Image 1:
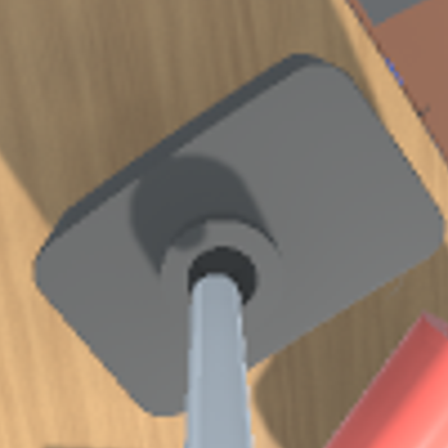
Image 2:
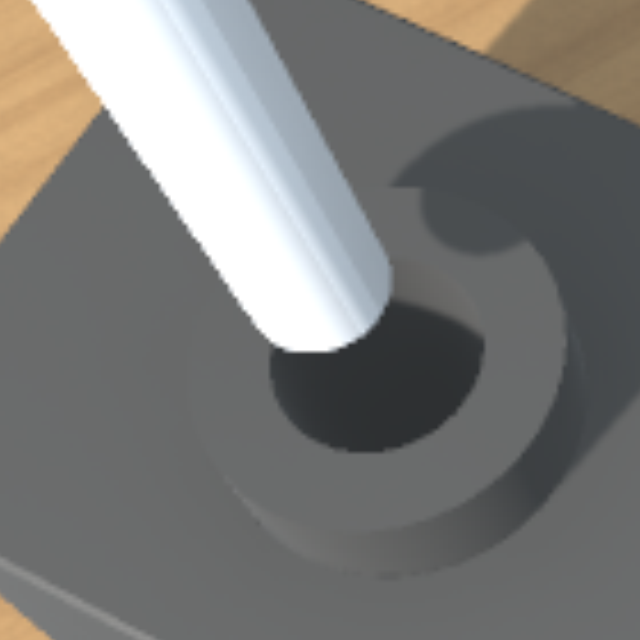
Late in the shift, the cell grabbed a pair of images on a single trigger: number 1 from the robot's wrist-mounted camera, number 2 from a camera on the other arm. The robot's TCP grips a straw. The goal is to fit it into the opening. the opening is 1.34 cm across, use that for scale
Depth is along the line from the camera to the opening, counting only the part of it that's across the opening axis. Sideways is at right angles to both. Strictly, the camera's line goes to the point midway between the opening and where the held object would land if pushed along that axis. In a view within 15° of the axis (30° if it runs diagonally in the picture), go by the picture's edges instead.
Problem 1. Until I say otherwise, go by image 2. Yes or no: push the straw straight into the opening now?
Yes. It's lined up and straight, so slide it straight in.
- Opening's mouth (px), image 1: (222, 279)
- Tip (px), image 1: (215, 296)
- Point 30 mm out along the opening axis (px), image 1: (224, 325)
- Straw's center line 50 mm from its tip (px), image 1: (217, 393)
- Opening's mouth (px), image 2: (377, 353)
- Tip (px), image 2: (319, 287)
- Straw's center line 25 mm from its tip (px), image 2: (190, 75)
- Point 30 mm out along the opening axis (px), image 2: (241, 116)
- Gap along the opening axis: 8.1 mm
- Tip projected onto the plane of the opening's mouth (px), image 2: (352, 342)
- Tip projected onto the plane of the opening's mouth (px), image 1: (215, 285)
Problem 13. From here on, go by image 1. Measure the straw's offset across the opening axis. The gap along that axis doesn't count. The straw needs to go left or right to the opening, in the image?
Right
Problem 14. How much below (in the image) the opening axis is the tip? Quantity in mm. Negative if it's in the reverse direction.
1.1
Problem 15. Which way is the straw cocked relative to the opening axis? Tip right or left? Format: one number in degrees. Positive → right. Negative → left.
0
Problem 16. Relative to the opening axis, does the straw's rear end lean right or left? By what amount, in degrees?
0°
